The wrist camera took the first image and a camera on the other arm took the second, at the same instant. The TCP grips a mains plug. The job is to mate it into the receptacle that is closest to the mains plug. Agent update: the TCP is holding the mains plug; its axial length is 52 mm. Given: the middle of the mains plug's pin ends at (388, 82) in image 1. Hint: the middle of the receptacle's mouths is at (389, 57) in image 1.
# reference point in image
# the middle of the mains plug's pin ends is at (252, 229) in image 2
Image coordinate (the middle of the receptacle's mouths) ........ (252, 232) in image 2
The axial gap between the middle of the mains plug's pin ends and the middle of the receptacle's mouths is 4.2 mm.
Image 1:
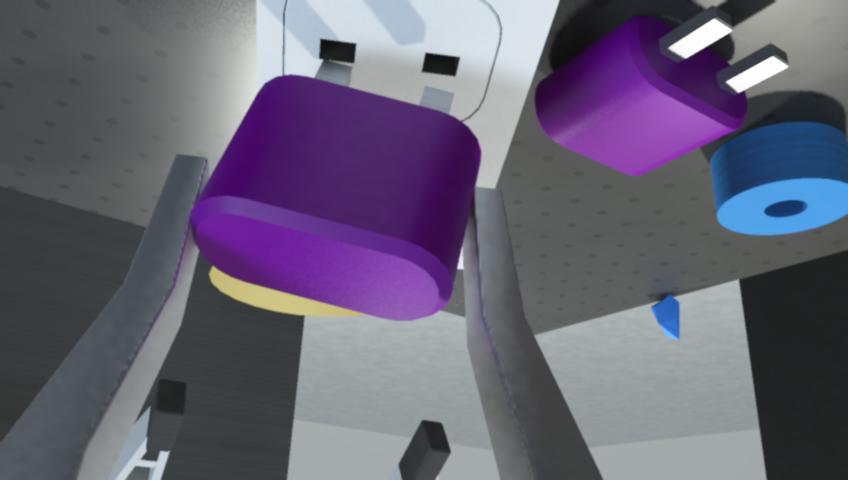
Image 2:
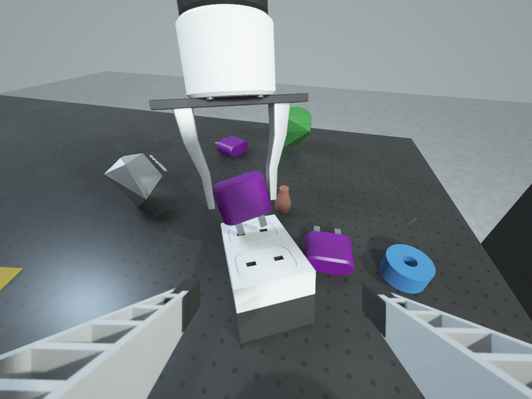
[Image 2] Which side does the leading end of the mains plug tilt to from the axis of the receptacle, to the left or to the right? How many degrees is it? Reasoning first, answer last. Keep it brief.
Leading end at (252, 229)
50 mm back along its center line: (237, 181)
If it were straight, that would be at (248, 178)
The difference has a component of 11.8 px to the left
At about 1.17 px/mm, that's 11.8 / 1.17 = 10.1 mm
Its rear end leans asin(10.1 / 50) = 12° that way, so its leading end points to the right
Answer: right, 12°
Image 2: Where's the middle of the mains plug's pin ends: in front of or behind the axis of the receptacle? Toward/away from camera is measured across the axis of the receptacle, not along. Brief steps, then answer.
Image 2: leading end at (252, 229), receptacle at (252, 232)
Image 1: leading end at (388, 82), receptacle at (389, 57)
Let g be the gap along the axis, d the offset away from image 2's camera, and s the offset to the right in image 2
s ≈ 0.7 mm
In image 2 it looks 2.2 mm out along the axis: 0.87 g + 0.49 d = 2.2
In image 1 it looks 5.0 mm out along the axis: 0.6 g - 0.77 d + 0.21 s = 5.0
Solving: g = 4.2 mm, d = -3.0 mm
Answer: in front
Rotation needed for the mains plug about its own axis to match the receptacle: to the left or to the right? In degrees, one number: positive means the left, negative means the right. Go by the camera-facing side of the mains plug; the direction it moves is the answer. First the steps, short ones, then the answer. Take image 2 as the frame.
Across its leading end, its midline runs from (238, 235) to (266, 224)
Matched to the receptacle, that would run from (238, 235) to (266, 224)
So it's rolled about 0°
Answer: 0
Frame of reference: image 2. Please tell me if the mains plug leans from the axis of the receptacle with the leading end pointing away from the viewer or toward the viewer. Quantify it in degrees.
away, 2°
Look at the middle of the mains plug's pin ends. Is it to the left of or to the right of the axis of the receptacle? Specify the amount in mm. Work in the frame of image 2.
right, 0.7 mm
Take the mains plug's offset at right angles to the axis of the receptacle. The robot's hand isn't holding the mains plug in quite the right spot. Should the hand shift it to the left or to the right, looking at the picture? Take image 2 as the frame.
It should shift it to the left.
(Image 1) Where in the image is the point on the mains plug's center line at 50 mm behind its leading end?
(319, 261)
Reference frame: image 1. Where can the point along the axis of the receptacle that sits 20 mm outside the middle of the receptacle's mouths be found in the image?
(387, 121)
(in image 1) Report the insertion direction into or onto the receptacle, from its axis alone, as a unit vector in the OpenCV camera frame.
[0.00, -0.77, 0.63]
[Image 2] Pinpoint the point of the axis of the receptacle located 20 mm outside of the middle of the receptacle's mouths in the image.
(250, 213)
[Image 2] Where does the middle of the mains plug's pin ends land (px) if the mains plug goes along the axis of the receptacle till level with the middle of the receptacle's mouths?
(253, 233)
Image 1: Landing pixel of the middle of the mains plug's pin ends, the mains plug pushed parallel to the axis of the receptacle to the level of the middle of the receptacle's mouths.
(388, 69)
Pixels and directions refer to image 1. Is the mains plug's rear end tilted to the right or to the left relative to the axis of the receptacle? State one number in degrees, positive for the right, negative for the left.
-12
